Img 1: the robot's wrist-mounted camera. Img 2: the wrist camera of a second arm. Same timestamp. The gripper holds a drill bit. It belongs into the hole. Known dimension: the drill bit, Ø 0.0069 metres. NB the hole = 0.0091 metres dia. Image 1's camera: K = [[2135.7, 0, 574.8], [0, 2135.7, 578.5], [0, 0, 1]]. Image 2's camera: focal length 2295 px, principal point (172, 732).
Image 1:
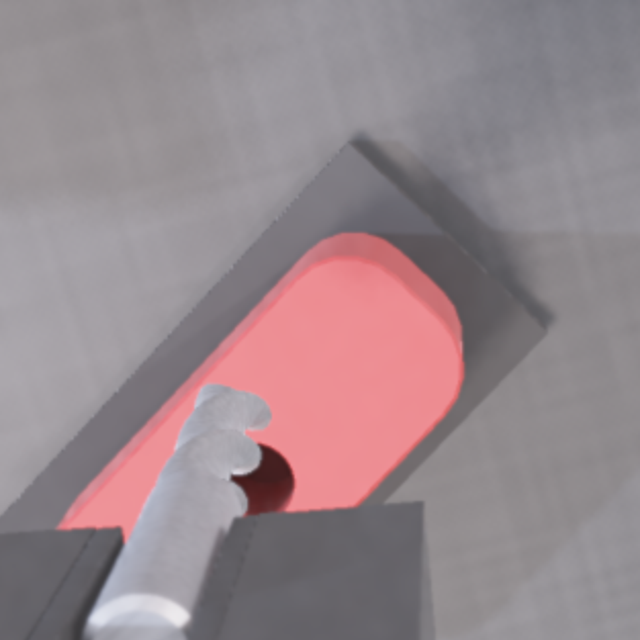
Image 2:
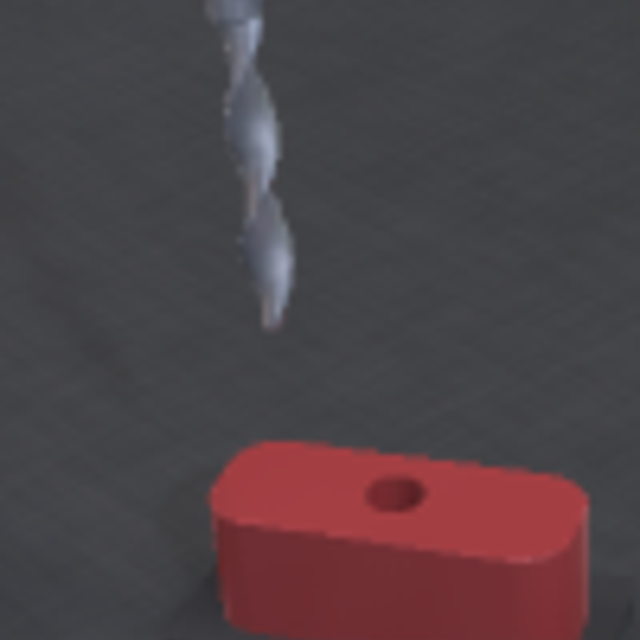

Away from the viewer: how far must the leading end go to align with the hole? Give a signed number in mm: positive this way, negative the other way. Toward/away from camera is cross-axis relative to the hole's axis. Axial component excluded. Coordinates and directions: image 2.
4.0
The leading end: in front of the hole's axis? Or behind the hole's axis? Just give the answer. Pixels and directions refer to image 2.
in front
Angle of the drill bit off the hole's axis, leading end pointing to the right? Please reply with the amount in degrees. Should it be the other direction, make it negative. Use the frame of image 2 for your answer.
1.4
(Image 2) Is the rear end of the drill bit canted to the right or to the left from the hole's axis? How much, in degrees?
1.4° left
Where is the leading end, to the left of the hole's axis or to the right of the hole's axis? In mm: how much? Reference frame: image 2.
14.5 mm left
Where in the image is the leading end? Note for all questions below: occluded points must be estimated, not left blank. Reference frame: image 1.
(234, 407)
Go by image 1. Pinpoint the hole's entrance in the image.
(252, 483)
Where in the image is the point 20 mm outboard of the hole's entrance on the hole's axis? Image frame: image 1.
(235, 531)
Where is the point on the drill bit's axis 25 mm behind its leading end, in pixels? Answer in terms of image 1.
(213, 465)
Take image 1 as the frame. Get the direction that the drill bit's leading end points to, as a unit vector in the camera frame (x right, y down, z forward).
[-0.08, -0.26, 0.96]
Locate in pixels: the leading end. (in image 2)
(274, 317)
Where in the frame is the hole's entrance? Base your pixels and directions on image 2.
(395, 493)
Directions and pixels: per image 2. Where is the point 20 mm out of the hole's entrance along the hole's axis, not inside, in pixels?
(387, 374)
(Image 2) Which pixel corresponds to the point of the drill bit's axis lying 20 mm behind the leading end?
(256, 180)
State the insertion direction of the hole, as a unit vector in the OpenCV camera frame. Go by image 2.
[0.12, 0.76, 0.64]
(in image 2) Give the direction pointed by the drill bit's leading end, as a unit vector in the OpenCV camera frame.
[0.14, 0.76, 0.63]
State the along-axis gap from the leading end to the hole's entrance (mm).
33.1
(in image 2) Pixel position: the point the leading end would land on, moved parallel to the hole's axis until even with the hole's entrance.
(295, 519)
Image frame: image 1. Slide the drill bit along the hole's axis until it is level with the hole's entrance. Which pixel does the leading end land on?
(263, 344)
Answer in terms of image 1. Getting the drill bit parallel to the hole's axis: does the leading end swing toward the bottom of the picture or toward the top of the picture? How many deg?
0.9° up
